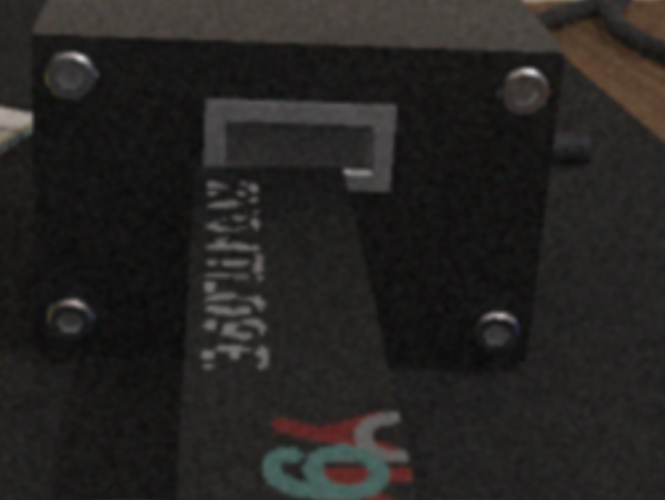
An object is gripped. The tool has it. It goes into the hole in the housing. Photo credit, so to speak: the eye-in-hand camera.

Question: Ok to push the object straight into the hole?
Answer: No. Move the object 4.7 mm right and 4.3 mm closer to the camera. Then slide it straight in.
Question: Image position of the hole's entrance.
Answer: (298, 147)
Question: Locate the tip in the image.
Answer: (269, 187)
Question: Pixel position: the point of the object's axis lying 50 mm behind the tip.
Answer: (284, 389)
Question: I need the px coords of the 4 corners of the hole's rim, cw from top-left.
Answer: (225, 122), (374, 127), (371, 172), (223, 167)
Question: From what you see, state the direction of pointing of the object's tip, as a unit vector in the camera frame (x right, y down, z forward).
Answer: [-0.02, -0.31, 0.95]
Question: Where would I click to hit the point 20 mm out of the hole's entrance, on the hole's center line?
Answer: (307, 208)
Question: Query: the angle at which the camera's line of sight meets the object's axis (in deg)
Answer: 24°
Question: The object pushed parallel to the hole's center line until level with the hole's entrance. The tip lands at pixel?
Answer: (268, 179)
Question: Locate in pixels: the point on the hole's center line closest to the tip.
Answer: (299, 155)
